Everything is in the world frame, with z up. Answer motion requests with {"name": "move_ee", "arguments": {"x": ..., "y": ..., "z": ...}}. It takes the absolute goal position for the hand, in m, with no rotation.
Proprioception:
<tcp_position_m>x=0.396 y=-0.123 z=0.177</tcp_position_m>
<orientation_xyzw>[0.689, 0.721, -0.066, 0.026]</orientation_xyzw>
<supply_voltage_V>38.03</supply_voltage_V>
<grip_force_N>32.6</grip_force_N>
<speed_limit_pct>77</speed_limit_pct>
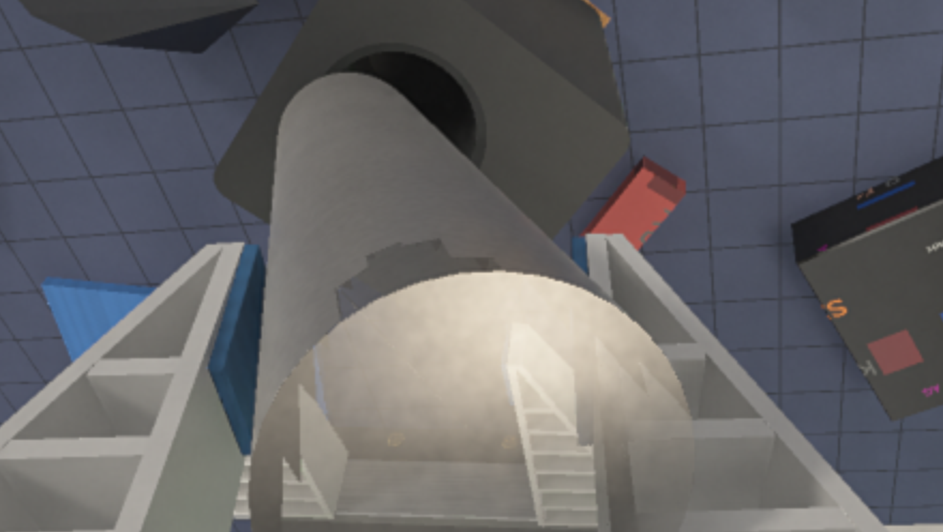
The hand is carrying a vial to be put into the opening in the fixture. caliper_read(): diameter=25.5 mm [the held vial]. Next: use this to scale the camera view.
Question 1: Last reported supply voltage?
38.03 V
